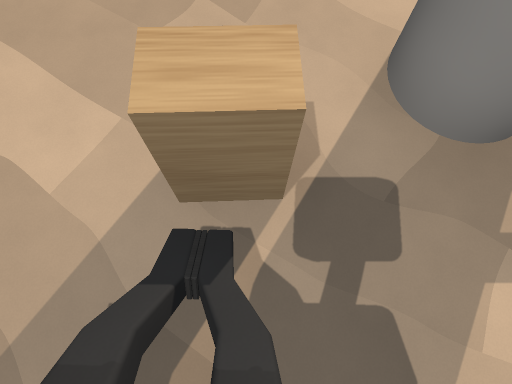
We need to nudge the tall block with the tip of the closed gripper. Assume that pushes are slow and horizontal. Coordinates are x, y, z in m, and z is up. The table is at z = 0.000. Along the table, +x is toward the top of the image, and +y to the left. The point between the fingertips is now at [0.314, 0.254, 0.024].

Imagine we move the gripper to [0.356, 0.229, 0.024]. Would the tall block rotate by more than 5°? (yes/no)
yes

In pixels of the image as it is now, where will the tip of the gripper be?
[266, 145]

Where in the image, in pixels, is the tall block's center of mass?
[226, 131]

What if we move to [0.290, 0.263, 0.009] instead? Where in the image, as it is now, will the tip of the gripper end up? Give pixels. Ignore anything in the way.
[183, 308]

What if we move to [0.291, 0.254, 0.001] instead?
[206, 305]

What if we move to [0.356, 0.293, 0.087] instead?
[28, 23]
